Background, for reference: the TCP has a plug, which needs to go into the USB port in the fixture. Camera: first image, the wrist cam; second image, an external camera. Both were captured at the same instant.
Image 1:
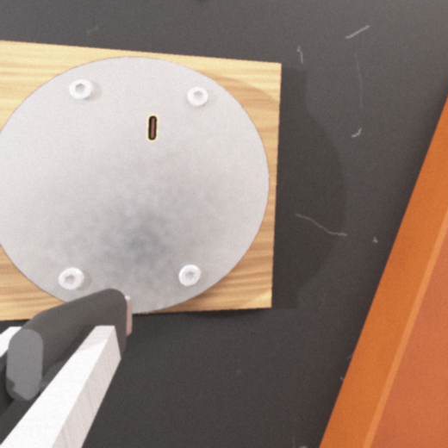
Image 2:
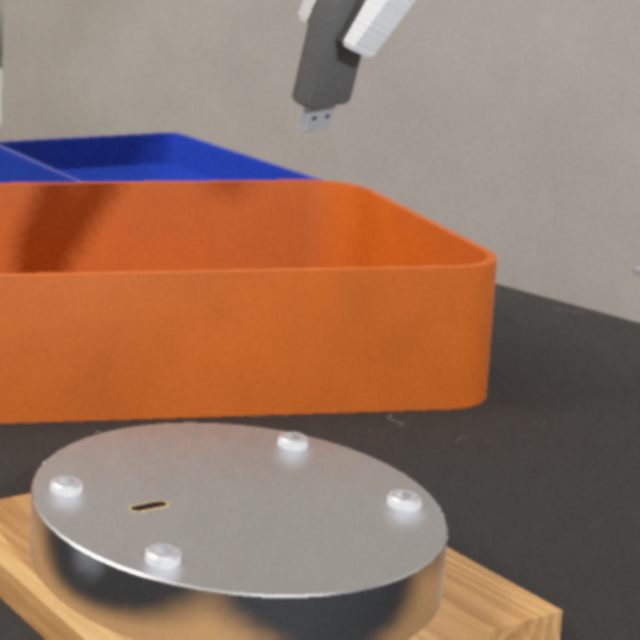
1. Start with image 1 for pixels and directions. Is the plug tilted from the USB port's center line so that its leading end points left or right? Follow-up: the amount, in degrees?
17 degrees right

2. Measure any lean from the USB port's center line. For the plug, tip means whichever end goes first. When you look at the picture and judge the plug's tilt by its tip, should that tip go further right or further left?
The tip should go further left.

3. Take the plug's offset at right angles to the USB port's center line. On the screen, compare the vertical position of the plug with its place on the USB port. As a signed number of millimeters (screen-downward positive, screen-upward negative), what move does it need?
-43 mm

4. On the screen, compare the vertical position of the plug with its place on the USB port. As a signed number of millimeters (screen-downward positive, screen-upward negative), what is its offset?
+43 mm

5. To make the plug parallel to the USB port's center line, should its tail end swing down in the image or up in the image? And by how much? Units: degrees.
4 degrees down

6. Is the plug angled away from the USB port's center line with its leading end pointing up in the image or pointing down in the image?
Down

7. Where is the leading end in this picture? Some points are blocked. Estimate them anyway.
[126, 316]

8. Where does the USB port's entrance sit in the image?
[152, 127]

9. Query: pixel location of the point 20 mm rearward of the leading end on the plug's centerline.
[73, 341]

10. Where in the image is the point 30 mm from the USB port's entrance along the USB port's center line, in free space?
[141, 124]

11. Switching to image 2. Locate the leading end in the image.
[313, 128]

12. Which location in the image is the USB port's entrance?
[148, 506]

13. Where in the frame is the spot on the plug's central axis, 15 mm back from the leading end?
[328, 65]

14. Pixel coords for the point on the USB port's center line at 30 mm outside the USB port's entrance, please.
[154, 369]

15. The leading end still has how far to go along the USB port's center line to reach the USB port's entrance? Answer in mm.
77 mm

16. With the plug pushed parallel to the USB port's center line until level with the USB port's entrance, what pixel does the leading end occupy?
[294, 464]

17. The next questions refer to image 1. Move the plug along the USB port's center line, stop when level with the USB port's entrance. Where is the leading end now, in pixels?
[161, 254]
